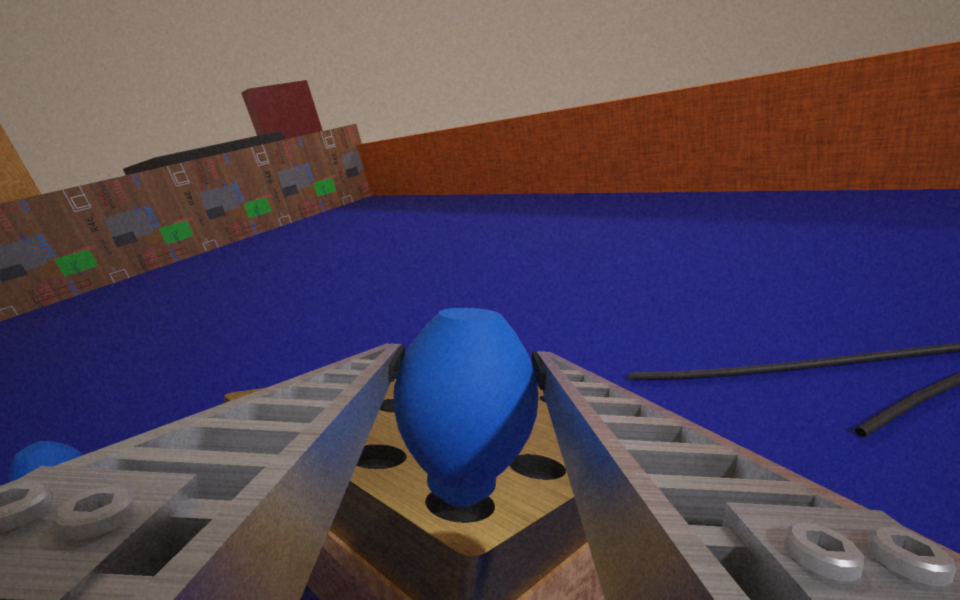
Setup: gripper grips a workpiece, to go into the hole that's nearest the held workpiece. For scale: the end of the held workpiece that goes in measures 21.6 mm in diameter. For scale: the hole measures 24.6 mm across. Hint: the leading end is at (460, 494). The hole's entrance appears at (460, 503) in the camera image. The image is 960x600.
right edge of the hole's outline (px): (495, 506)
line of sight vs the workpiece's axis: 57°
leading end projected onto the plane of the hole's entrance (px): (457, 528)
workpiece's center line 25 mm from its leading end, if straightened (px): (467, 417)
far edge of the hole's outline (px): (461, 486)
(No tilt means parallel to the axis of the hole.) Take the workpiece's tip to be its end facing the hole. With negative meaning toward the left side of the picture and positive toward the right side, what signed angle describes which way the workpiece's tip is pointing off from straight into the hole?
+2°
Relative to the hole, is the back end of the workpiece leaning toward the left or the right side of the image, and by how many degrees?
Toward the left side, 2 degrees
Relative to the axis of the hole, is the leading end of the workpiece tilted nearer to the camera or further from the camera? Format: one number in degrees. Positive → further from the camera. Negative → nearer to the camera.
5
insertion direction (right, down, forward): [-0.09, 0.99, 0.08]
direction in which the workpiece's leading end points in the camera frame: [-0.05, 0.98, 0.18]
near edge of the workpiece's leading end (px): (459, 506)
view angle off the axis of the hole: 62°
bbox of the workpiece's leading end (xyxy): [440, 482, 481, 506]
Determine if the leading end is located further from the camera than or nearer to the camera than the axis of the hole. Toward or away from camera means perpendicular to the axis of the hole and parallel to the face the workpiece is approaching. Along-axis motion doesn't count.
nearer
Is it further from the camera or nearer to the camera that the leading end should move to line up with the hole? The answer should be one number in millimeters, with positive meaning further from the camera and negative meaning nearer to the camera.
16
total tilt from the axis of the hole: 6°
